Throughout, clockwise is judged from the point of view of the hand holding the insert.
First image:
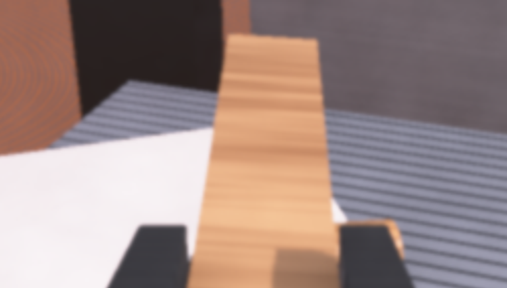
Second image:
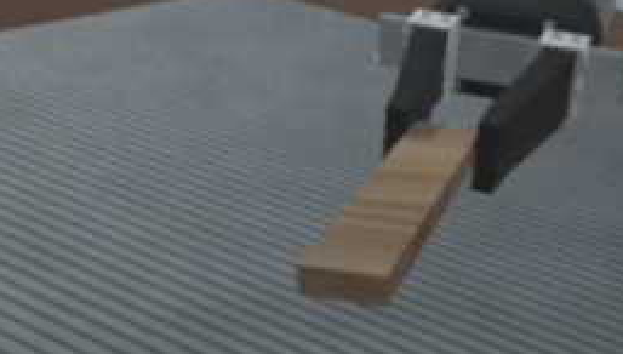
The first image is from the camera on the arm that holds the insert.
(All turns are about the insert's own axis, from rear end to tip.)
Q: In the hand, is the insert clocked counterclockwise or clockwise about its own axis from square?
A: clockwise
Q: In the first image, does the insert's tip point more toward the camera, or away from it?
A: away
